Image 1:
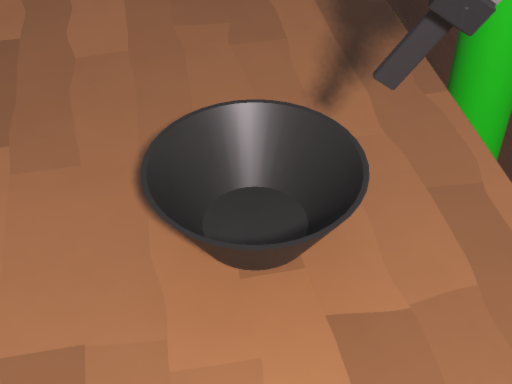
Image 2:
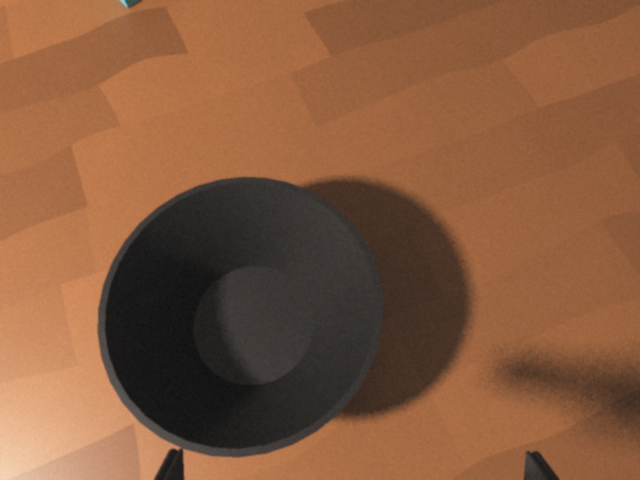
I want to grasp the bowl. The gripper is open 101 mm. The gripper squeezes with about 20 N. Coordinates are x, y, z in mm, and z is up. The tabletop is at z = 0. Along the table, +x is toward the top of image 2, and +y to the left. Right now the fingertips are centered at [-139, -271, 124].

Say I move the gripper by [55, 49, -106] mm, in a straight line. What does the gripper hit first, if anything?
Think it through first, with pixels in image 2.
Path of the gripper's tip: [353, 470] to [247, 344]
Height above the table: 124 mm to 18 mm
After 93 mm, a finger hits the bowl at [374, 354].
Answer: The bowl
